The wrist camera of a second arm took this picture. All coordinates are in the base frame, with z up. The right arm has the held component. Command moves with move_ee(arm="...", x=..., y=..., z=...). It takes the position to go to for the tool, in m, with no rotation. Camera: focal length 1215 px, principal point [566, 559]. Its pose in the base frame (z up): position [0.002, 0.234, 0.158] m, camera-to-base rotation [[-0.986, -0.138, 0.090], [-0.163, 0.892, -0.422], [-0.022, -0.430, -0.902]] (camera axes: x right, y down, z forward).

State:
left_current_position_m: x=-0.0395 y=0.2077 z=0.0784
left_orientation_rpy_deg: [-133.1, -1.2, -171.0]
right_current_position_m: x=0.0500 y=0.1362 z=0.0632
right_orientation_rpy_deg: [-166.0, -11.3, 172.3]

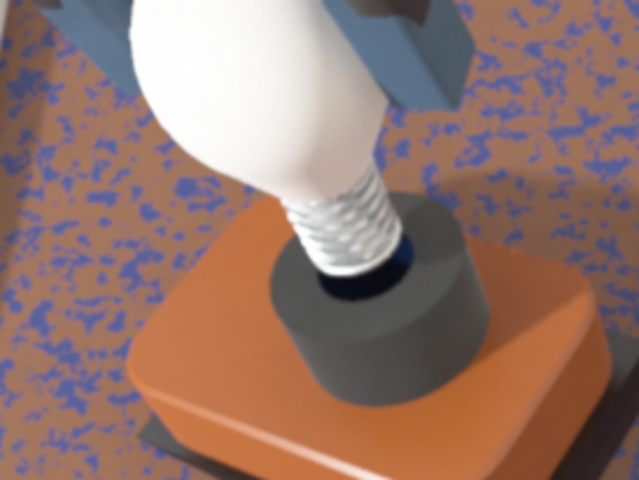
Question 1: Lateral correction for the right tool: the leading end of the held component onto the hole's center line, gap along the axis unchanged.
move_ee(arm="right", x=0.0512, y=0.1346, z=0.0629)
